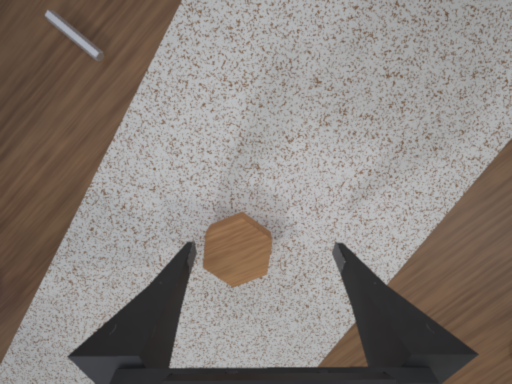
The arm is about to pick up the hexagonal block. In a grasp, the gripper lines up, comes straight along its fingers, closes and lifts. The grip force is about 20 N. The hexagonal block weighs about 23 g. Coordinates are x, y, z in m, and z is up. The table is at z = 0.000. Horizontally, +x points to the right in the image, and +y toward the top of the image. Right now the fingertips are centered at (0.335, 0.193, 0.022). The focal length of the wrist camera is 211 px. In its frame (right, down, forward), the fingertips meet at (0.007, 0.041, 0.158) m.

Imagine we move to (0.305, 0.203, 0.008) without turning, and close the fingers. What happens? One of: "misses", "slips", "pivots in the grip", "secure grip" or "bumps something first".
secure grip

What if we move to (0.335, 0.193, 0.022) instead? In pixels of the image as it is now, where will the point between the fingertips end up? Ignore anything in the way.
(264, 247)

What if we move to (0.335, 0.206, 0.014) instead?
(264, 227)

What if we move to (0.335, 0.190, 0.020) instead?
(264, 249)

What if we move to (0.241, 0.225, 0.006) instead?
(144, 201)
